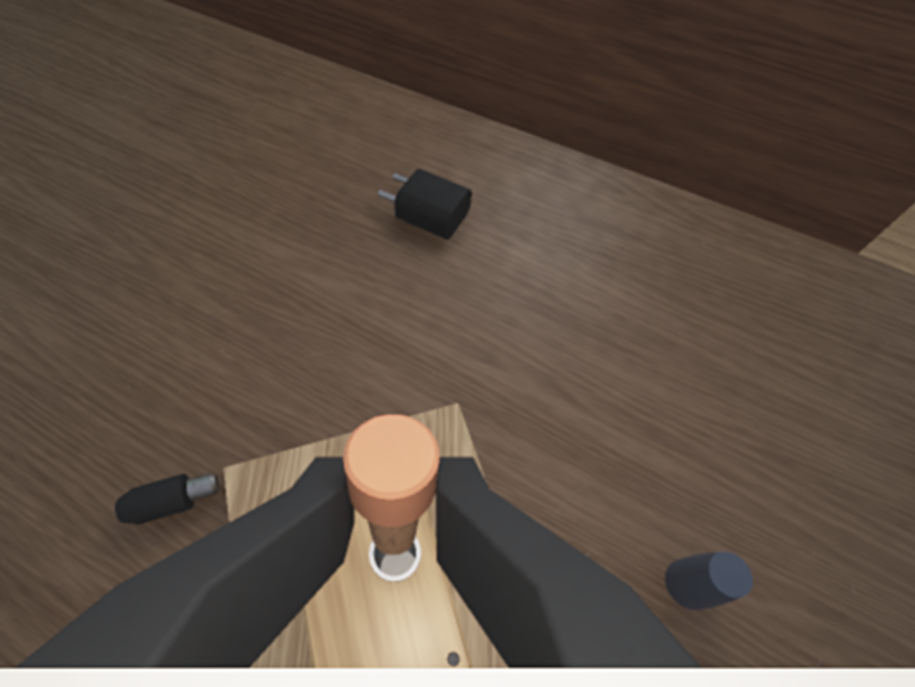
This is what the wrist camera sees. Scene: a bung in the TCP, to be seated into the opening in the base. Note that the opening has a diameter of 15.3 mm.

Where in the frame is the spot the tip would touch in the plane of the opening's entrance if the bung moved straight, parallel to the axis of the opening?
(399, 556)
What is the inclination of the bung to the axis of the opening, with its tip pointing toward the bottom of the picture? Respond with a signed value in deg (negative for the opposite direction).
+12
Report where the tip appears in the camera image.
(393, 532)
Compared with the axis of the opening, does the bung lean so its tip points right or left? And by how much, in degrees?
Left, 1°
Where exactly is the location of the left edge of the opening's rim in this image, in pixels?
(373, 552)
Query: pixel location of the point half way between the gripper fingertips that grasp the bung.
(394, 490)
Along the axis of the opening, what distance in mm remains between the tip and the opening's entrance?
Hard to tell from nearly end-on: roughly 32 to 53 mm. A side view would help.
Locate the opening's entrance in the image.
(394, 552)
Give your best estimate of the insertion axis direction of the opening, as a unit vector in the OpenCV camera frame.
[-0.02, 0.51, 0.86]
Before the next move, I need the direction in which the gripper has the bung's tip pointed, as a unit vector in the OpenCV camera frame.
[-0.04, 0.68, 0.73]
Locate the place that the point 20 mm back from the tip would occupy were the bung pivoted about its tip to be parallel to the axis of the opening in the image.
(390, 517)
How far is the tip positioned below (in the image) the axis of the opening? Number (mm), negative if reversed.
+1
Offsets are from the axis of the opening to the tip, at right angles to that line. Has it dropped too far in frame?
Yes
